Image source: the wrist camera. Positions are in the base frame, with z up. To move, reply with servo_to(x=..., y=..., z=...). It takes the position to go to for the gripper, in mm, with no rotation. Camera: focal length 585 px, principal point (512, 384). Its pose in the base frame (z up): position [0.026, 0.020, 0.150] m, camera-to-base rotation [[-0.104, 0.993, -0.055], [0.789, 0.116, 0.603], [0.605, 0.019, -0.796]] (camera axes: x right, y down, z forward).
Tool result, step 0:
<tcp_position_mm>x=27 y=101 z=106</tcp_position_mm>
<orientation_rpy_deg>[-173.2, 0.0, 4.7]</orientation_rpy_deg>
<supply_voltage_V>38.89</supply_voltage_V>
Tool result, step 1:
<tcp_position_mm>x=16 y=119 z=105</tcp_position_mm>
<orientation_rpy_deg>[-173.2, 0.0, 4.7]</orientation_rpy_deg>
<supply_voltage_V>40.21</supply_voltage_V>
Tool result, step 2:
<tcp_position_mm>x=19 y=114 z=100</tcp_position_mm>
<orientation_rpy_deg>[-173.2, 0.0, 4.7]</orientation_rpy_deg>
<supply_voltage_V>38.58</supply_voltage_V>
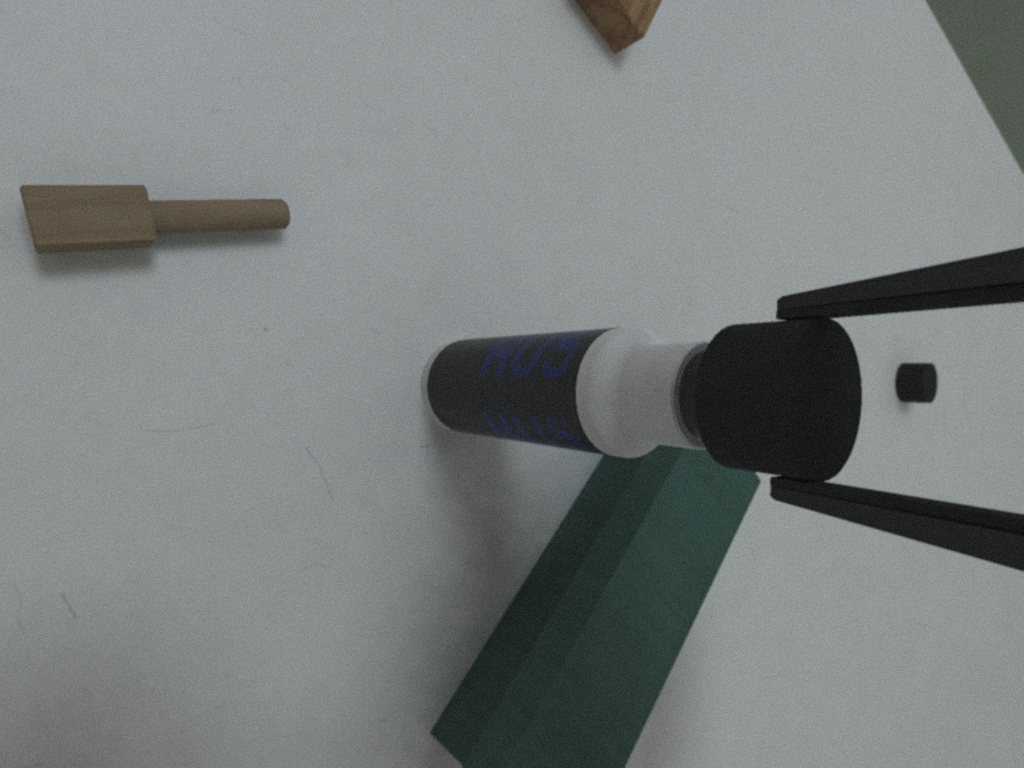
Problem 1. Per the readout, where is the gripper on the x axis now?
19
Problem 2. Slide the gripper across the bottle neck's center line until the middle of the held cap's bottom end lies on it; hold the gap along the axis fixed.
servo_to(x=19, y=114, z=100)
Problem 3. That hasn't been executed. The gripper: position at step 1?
x=16 y=119 z=105
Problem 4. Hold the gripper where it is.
servo_to(x=19, y=114, z=100)
